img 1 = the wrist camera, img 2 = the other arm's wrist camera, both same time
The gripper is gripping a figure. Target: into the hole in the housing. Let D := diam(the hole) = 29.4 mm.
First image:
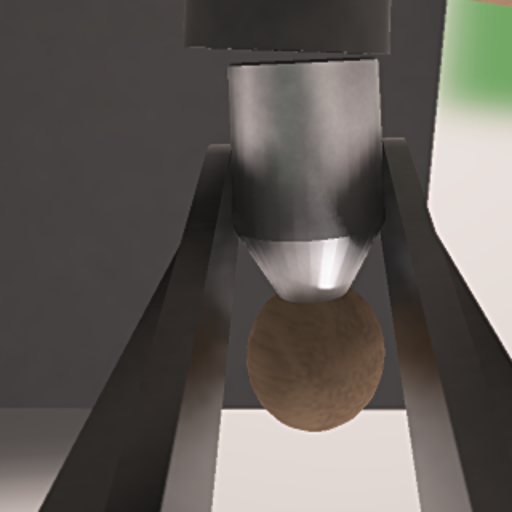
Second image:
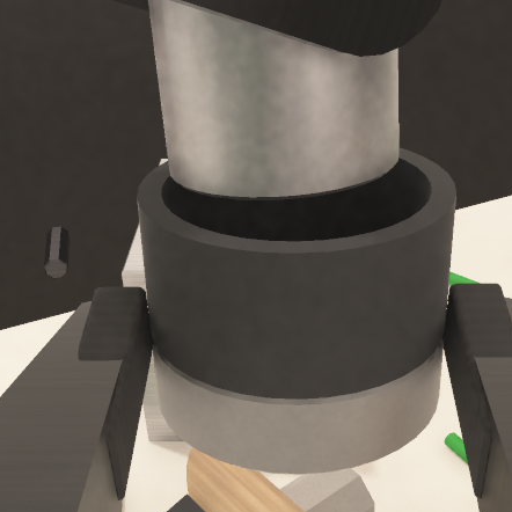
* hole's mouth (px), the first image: [287, 50]
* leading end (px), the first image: [303, 59]
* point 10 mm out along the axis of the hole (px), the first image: [284, 110]
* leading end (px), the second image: [284, 164]
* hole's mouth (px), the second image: [295, 184]
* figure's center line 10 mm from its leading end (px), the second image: [277, 73]
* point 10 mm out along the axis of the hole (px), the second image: [295, 94]
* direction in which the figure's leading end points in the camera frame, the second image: [0.07, 0.90, 0.43]
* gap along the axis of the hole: 1 mm
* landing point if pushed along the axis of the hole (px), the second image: [284, 176]
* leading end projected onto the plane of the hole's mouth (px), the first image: [303, 51]

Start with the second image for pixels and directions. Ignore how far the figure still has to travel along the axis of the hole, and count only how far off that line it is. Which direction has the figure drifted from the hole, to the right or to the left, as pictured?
It has drifted to the left.

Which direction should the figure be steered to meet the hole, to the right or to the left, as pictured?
It should be steered to the right.

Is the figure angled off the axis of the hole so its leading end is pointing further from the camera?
no

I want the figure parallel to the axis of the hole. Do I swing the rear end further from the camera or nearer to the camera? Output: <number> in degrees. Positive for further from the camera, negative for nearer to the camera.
-4

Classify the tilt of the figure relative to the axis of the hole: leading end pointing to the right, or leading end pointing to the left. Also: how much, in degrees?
right, 3°

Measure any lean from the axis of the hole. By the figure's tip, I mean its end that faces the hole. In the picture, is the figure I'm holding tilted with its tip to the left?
No

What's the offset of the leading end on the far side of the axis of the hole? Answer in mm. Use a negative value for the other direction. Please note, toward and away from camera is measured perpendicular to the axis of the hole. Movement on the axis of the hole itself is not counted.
3

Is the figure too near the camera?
No
